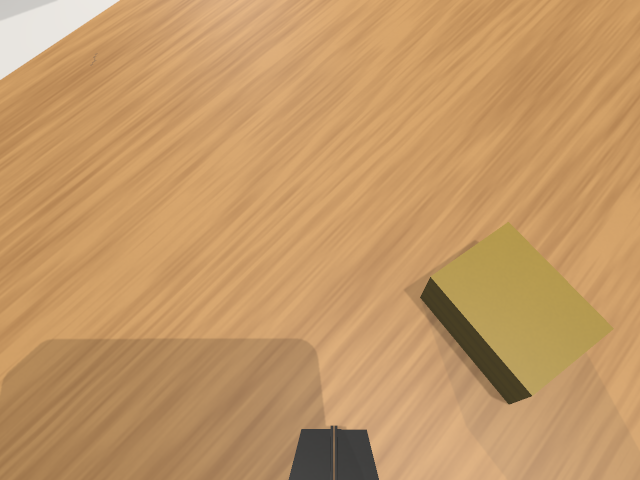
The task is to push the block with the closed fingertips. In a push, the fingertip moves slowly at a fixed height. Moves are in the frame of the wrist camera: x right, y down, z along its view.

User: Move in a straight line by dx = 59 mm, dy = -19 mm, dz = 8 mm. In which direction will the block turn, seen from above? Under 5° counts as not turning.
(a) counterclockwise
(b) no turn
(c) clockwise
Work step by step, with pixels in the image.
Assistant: The push goes from (333, 450) to (574, 356).
In the image, it goes mostly right.
The center of mass is at (508, 311).
The push's line passes below the center of mass.
Pushing right, below the center of mass, turns it counterclockwise.
Answer: a

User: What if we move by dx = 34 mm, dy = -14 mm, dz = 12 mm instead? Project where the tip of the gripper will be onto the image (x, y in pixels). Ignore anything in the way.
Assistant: (469, 376)

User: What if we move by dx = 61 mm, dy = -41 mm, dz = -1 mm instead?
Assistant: (604, 268)

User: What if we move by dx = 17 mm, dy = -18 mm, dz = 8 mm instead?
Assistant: (401, 359)
